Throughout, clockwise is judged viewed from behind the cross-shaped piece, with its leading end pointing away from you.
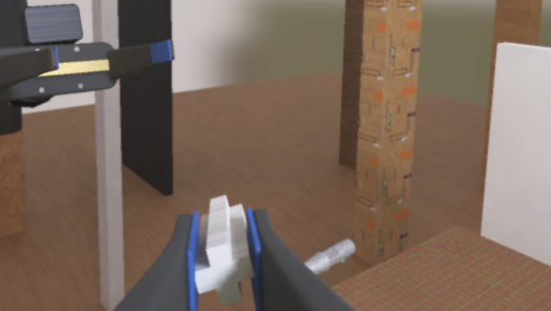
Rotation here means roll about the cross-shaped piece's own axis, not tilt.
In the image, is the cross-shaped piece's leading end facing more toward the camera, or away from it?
away
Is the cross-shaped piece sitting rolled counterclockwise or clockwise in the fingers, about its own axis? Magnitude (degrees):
counterclockwise, 12 degrees
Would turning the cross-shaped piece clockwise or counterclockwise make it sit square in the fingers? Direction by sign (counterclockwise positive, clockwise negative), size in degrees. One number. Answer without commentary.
-12
